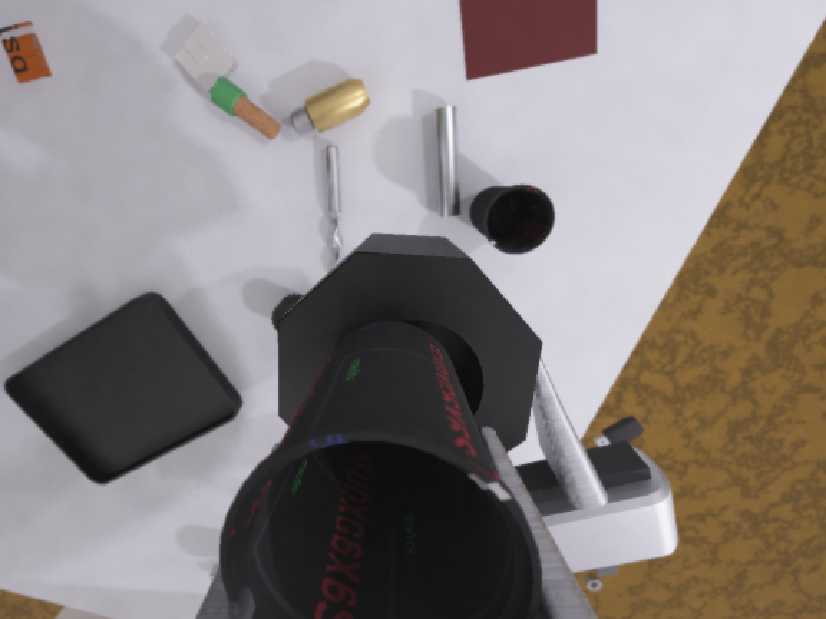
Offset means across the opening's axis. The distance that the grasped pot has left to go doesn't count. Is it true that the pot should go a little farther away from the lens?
Yes

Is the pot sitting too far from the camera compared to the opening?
No

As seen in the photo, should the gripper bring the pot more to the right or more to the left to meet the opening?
It should bring it more to the right.

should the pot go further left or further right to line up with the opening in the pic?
further right

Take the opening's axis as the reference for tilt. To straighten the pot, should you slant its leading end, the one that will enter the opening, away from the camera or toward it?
toward

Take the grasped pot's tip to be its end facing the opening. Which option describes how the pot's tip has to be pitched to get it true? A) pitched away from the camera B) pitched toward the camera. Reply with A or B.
B
